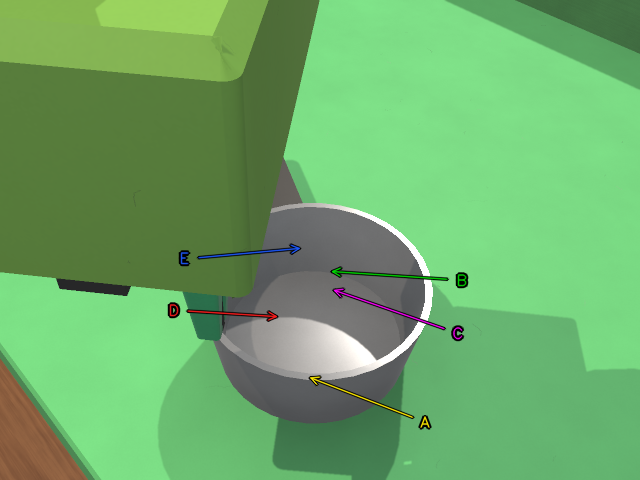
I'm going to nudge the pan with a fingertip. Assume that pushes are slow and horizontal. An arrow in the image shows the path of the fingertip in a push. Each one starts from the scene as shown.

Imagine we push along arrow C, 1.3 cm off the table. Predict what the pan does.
It slides, and turns counterclockwise by about 15° (seen from above).

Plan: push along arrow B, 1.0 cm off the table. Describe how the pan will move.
It slides, and turns counterclockwise by about 25° (seen from above).

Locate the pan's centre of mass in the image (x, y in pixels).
(310, 308)
